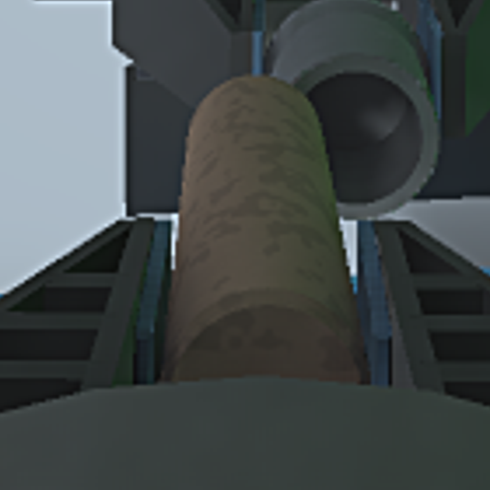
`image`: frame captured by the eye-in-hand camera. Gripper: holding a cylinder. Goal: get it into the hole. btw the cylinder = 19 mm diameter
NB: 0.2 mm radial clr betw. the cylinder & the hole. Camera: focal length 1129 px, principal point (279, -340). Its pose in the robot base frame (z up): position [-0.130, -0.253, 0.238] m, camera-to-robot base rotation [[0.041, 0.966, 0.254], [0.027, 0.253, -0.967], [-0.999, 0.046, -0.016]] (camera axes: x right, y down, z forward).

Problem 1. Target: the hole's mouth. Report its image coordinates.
(355, 138)
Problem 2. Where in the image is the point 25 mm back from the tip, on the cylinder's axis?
(258, 219)
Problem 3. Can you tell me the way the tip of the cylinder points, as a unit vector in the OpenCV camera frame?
[-0.04, 0.05, 1.00]
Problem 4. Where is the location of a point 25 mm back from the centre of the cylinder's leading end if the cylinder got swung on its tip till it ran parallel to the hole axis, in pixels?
(252, 234)
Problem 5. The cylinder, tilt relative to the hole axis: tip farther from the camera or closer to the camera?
Farther
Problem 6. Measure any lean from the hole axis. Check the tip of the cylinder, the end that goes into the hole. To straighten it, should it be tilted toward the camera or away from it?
Toward the camera
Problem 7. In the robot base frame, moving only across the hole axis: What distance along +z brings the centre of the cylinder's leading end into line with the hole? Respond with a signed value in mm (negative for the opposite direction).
-14.4
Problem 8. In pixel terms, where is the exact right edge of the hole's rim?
(422, 133)
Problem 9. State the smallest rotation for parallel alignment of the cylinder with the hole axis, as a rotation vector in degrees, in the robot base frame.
[2, 0, -4]
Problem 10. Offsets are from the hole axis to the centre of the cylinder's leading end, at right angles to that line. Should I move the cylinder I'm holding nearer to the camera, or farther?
I should move it farther.
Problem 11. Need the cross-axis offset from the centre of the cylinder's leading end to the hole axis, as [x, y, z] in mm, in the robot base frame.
[1.5, 0.5, -14.4]
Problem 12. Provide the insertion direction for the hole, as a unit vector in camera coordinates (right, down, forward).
[-0.01, -0.02, 1.00]
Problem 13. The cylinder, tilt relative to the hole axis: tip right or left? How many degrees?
2.0 degrees left
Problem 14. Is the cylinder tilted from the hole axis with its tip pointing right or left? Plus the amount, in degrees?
2.0 degrees left
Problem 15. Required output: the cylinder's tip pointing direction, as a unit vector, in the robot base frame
[0.30, -0.95, 0.02]
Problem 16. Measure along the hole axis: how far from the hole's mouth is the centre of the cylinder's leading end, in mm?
2.8 mm
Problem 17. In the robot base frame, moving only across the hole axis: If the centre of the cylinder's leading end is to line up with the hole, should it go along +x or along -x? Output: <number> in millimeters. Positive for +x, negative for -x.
1.5
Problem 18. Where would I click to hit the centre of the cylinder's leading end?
(255, 140)
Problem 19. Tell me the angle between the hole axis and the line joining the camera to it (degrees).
24.6
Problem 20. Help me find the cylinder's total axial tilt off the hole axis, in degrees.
4.5
